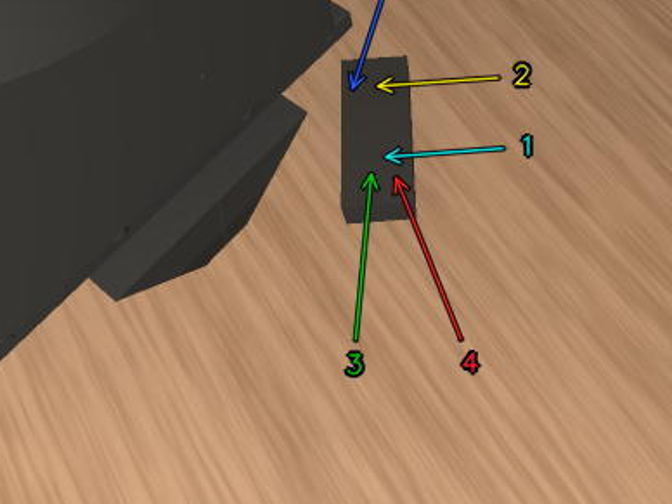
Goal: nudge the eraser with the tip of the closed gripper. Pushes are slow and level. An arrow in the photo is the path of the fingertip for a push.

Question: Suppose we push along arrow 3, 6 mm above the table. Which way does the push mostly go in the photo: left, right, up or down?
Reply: up

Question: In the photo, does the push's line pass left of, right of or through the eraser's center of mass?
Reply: Through it

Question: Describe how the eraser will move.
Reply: It slides along with almost no turn.
